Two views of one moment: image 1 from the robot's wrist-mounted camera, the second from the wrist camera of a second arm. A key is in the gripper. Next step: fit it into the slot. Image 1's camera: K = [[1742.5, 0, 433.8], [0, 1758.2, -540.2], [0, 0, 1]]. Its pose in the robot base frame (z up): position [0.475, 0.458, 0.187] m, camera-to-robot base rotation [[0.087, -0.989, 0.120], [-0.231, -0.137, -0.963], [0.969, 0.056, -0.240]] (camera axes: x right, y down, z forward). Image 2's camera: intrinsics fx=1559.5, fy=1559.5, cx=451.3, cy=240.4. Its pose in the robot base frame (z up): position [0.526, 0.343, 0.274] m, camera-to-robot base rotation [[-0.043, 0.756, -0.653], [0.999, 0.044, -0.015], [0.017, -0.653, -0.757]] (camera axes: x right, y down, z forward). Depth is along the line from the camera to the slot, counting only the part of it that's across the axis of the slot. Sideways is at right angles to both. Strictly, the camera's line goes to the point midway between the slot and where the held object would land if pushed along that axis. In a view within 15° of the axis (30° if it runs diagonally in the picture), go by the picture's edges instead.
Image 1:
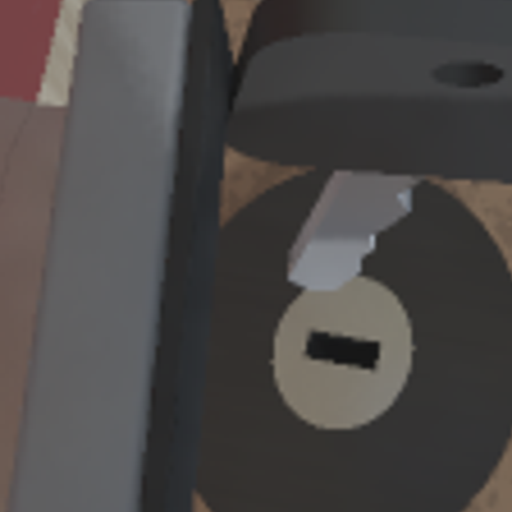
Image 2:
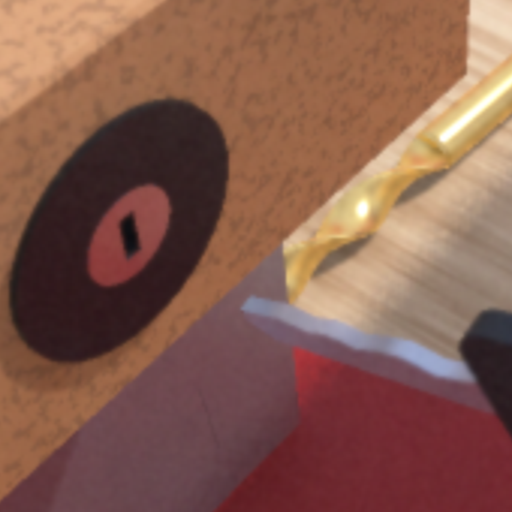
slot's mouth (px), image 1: x=342, y=350
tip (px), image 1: x=322, y=277
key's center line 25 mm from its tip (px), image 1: x=380, y=185
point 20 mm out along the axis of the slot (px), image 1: x=295, y=270
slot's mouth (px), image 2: x=129, y=235
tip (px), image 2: x=249, y=308
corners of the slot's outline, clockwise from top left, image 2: x=117, y=222, x=132, y=209, x=140, y=249, x=126, y=261
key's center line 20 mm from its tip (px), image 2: x=394, y=356
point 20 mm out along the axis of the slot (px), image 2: x=271, y=326
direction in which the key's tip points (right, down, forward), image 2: [-0.76, -0.20, 0.62]
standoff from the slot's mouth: 17.6 mm
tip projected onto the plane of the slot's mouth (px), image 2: x=124, y=228
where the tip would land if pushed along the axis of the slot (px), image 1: x=361, y=347
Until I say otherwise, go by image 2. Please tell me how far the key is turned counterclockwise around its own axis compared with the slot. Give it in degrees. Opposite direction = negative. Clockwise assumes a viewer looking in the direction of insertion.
11
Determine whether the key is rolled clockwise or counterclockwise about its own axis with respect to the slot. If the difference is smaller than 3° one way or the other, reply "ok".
counterclockwise
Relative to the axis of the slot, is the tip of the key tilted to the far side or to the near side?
far side
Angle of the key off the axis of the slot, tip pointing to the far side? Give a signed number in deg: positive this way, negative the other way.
18
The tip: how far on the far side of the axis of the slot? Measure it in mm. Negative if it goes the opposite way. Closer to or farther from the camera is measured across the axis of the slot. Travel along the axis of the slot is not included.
-1.6
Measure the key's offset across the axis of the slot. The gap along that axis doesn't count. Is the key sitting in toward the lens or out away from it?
in
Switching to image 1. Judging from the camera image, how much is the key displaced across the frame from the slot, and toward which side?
1.4 mm toward the right
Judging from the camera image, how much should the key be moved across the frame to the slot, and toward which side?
1.4 mm toward the left
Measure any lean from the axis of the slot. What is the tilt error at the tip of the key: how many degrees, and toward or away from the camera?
15° away from the camera
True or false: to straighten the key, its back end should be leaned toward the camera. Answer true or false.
false
